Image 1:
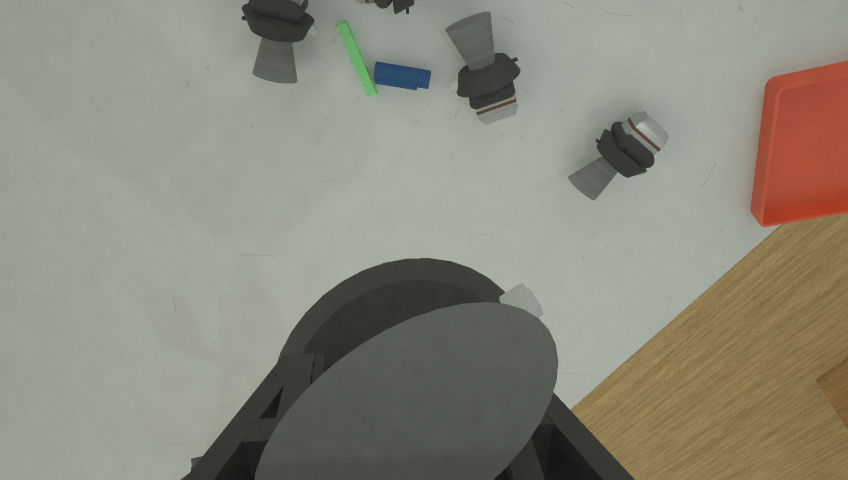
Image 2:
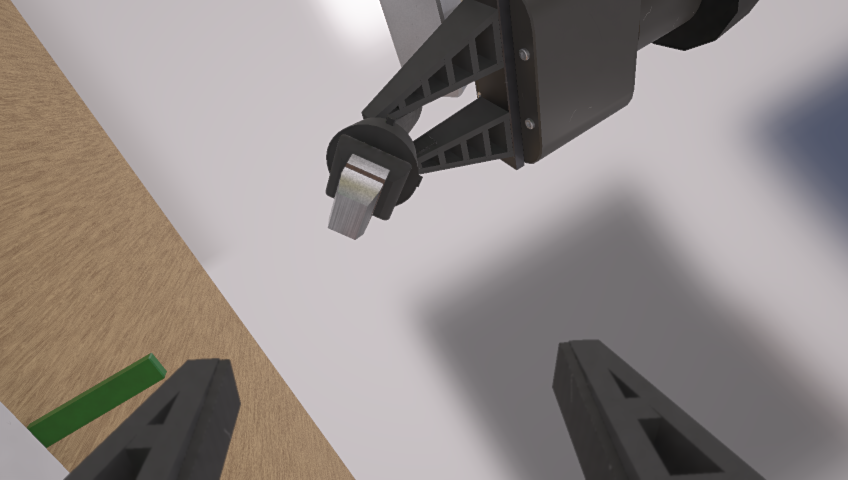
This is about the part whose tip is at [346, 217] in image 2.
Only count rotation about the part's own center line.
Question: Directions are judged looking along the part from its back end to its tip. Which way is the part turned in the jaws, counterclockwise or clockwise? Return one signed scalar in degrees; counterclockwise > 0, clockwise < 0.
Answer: 30
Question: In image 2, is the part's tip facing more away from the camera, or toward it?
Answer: toward
